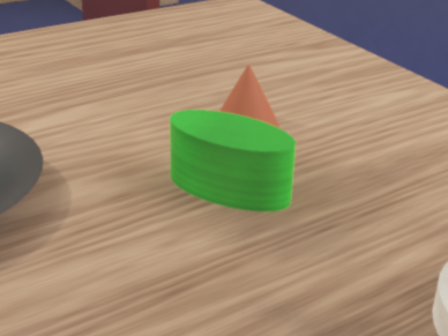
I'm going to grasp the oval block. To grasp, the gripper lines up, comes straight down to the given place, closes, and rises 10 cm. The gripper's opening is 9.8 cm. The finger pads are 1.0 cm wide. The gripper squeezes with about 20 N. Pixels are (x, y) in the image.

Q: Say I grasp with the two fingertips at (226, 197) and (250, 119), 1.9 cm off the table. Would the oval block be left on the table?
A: No.
